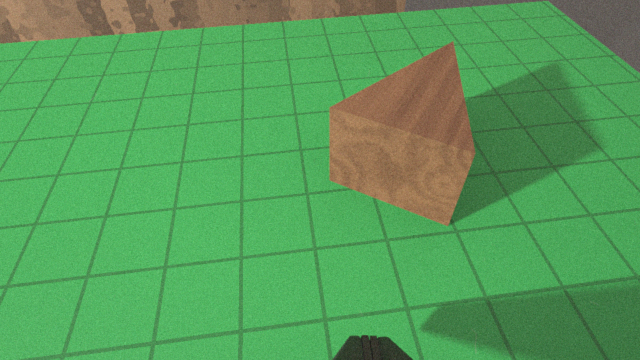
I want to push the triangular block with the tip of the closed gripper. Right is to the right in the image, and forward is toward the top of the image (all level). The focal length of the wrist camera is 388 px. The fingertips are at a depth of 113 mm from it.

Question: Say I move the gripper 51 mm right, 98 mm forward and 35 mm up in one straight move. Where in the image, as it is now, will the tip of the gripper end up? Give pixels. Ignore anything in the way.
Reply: [482, 56]

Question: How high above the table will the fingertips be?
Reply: 49 mm

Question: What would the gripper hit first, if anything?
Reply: The triangular block
